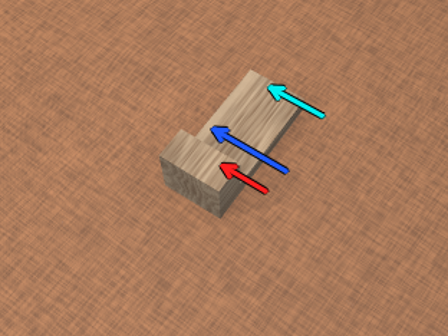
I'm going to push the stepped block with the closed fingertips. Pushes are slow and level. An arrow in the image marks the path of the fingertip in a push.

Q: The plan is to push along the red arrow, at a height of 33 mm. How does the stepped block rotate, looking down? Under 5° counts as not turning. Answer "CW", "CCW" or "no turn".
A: CW
